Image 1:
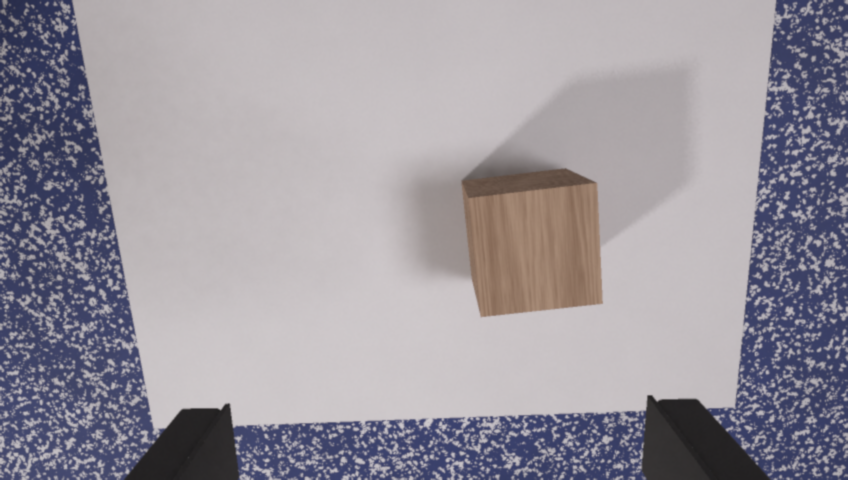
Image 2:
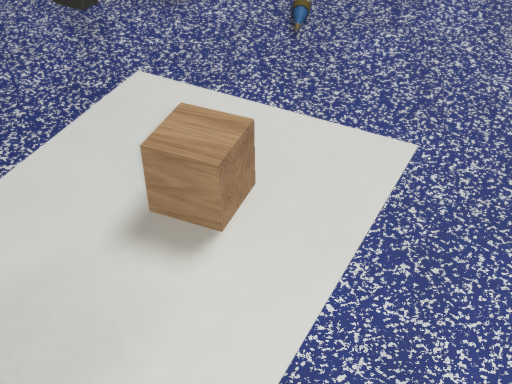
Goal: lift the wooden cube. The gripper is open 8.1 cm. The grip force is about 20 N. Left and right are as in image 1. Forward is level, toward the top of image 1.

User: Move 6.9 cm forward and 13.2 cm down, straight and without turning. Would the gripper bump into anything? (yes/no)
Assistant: no

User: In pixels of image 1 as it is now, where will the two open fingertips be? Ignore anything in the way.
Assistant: (335, 95) and (536, 89)

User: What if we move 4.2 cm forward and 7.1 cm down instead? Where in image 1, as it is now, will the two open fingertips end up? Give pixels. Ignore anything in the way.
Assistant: (304, 182) and (568, 175)

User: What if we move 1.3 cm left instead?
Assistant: (172, 440) and (579, 432)

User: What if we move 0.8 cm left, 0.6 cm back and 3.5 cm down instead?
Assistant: (254, 381) and (561, 375)
